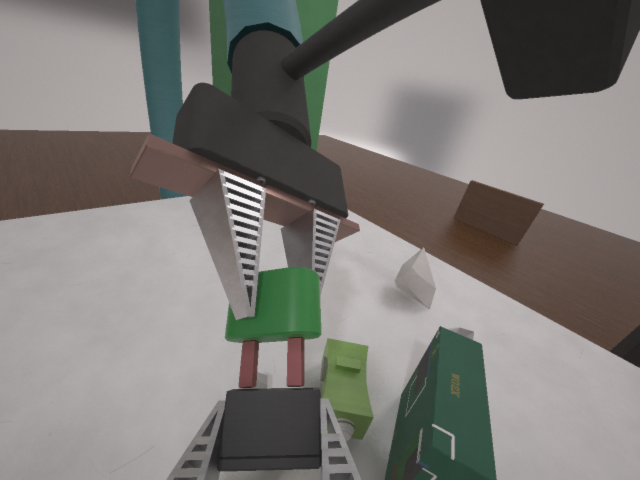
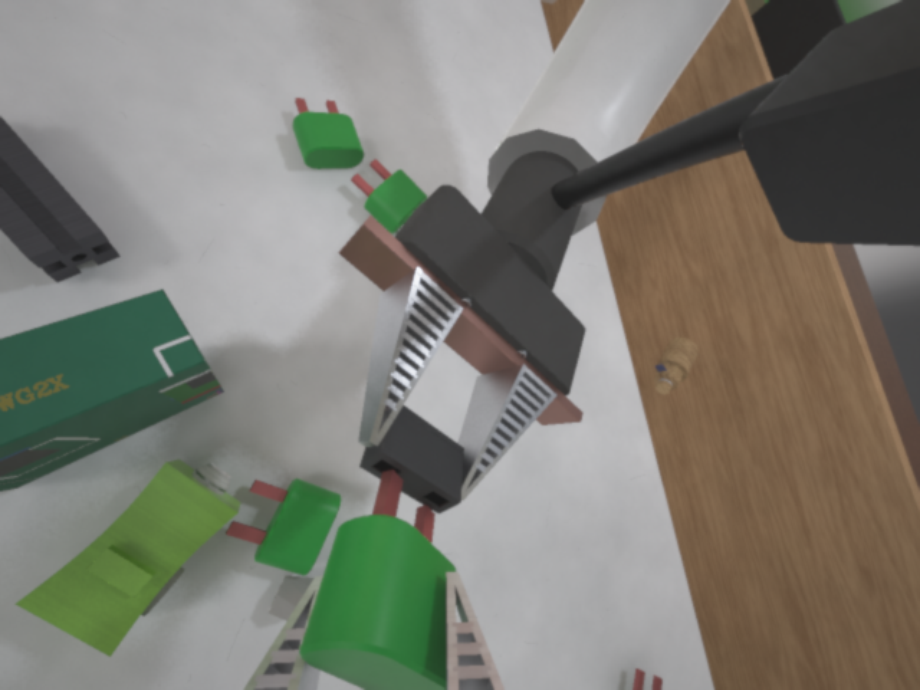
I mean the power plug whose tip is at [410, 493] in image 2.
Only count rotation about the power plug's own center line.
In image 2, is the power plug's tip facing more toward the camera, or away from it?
away
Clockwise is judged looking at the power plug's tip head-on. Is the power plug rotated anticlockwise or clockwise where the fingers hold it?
clockwise
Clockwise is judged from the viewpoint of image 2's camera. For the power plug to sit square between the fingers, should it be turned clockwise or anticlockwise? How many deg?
clockwise, 28°
